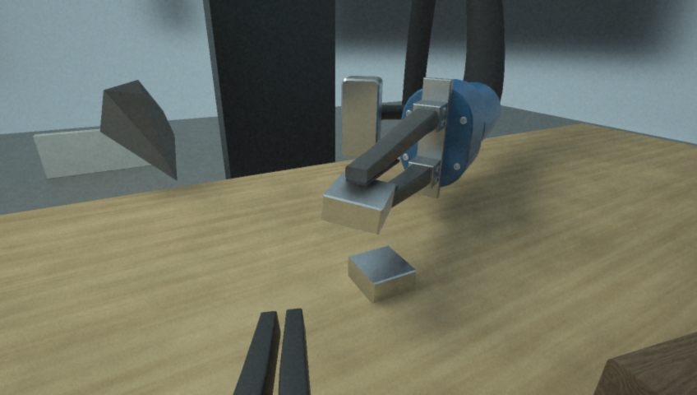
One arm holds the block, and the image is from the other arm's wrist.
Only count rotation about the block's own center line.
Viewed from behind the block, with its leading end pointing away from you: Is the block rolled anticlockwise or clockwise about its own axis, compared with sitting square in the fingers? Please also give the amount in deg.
6° anticlockwise

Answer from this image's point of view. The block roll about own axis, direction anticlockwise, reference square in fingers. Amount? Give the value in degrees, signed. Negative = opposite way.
-6
